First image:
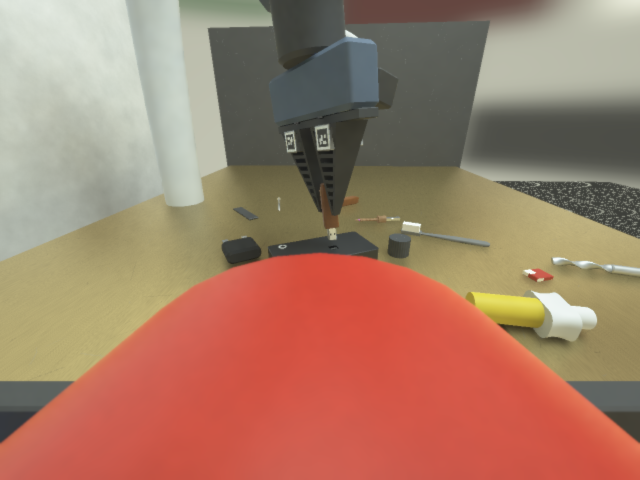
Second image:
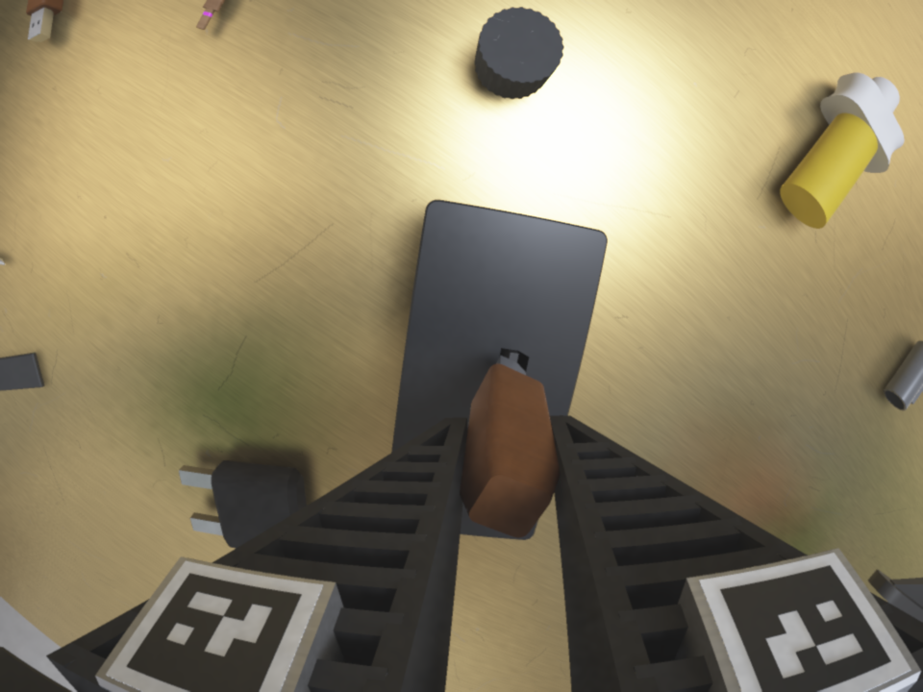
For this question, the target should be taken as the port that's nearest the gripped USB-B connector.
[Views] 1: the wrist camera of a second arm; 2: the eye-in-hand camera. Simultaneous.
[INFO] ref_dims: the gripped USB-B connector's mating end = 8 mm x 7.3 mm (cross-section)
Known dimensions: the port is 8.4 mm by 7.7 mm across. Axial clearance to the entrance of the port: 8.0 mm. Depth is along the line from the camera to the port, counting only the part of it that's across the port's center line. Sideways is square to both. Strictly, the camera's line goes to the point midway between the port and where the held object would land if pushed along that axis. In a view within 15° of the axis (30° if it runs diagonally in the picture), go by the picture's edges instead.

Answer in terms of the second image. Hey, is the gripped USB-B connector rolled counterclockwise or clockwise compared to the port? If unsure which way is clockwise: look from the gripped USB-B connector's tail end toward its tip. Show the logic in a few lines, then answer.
Across its tip, its midline runs from [493, 368] to [520, 381]
Matched to the port, that would run from [491, 372] to [521, 377]
So it's rolled about 15° clockwise
Answer: clockwise

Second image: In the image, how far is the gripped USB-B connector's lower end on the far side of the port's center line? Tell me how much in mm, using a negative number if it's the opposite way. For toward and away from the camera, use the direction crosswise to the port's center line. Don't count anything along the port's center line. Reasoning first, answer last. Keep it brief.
The second image: tip at [506, 375], port at [512, 365]
The first image: tip at [332, 238], port at [333, 247]
Let g be the gap along the axis, d the offset away from the second image's camera, and s the offset to the right in the second image
s ≈ -2.2 mm
In the second image it looks 1.5 mm out along the axis: 0.34 g + 0.94 d + 0.03 s = 1.5
In the first image it looks 8.2 mm out along the axis: 0.9 g - 0.37 d - 0.23 s = 8.2
Solving: g = 8.0 mm, d = -1.2 mm
Answer: -1.2

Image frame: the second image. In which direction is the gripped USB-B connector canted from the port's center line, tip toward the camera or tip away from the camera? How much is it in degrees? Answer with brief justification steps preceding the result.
If it were straight, the gripped USB-B connector would be seen about 21° from end-on
It's seen about 23° from end-on
Its tail end leans 23 - 21 = 2° away from the camera, so its tip points toward the camera
Answer: toward, 2°

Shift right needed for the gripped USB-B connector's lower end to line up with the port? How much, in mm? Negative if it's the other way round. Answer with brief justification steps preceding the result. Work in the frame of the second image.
Tip at [506, 375], port at [512, 365]
Gap along the axis ≈ 8.0 mm
Pushed straight in, it lands at [502, 364]
Its miss has a component of 8.6 px left
Scale that way ≈ 3.87 px/mm
Offset = 8.6 / 3.87 = 2.2 mm
Answer: 2.2

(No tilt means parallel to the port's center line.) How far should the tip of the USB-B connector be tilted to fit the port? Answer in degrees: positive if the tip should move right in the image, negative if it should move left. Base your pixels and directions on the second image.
-7°

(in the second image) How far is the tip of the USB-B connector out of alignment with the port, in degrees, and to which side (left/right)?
7 degrees, right

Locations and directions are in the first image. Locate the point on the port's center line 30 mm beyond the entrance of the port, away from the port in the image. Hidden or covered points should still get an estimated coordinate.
[334, 216]

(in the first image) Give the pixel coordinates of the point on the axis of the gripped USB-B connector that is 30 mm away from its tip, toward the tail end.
[329, 207]

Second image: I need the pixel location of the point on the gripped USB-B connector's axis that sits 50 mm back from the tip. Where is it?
[509, 505]

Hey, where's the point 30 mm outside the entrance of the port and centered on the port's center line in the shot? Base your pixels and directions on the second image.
[532, 412]

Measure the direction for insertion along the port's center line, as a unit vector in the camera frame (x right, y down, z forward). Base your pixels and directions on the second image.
[-0.03, -0.27, 0.96]

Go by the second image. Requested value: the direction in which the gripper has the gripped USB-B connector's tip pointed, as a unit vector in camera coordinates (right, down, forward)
[0.08, -0.33, 0.94]

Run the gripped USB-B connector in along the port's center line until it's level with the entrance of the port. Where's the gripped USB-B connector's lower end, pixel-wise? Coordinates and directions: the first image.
[332, 246]

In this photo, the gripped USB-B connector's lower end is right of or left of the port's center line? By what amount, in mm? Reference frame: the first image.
left, 1.2 mm
